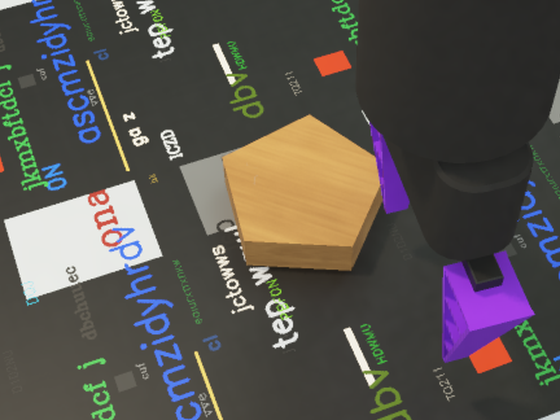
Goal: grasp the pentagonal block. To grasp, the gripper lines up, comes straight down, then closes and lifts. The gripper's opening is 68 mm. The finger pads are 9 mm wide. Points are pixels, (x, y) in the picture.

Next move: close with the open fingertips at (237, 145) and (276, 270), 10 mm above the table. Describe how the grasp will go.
It's held firmly, and lifts cleanly.
